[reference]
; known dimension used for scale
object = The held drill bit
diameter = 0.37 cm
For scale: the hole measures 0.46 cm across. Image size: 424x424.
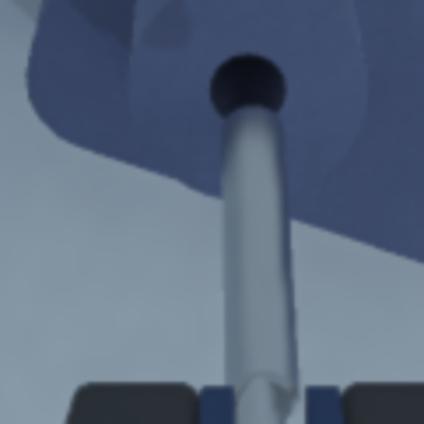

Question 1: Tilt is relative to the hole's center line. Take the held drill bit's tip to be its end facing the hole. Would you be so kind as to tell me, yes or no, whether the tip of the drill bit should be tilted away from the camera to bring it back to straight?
Yes

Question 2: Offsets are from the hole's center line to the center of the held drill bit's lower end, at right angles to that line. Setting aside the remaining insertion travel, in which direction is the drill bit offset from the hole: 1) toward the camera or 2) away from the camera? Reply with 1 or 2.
2

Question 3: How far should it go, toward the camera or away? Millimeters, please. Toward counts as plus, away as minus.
+1.1 mm
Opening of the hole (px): [247, 90]
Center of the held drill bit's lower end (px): [252, 129]
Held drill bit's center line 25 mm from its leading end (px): [263, 407]
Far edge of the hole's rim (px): [249, 126]
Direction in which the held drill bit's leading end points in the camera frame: [-0.01, -0.53, 0.85]
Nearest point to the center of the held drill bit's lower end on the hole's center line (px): [248, 111]
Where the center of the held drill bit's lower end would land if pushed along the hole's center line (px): [251, 108]
